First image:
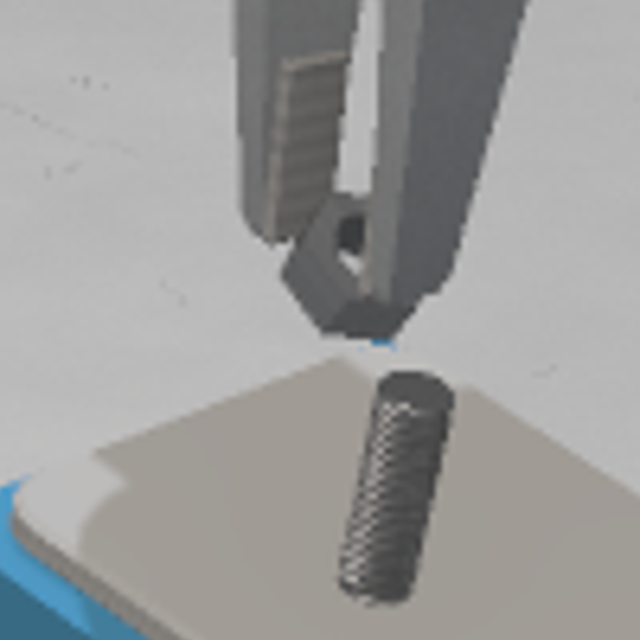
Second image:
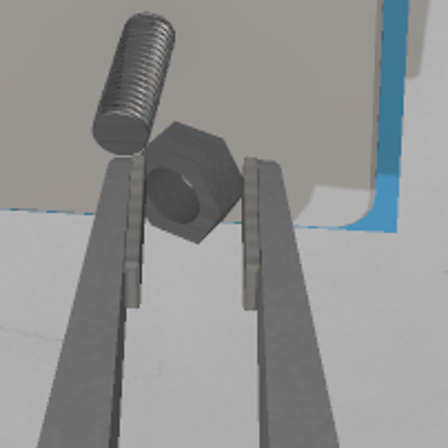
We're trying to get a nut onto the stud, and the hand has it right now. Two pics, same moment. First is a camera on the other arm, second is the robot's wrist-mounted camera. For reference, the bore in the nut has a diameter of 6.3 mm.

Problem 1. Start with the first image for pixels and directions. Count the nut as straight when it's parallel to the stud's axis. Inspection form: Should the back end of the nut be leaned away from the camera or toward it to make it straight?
The back end should be leaned 19° away from the camera.
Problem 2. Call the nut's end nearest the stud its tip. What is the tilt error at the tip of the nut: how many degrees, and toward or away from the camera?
19° away from the camera
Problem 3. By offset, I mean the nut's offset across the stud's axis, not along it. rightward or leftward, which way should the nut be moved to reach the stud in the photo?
rightward
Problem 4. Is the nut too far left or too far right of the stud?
left
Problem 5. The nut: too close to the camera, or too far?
Too far
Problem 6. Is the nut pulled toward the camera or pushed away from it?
pushed
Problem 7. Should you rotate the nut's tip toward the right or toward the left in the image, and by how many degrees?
Toward the right, 17°
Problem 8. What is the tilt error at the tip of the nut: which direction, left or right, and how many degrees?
Left, 17°
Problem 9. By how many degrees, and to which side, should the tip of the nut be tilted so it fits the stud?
17° to the right
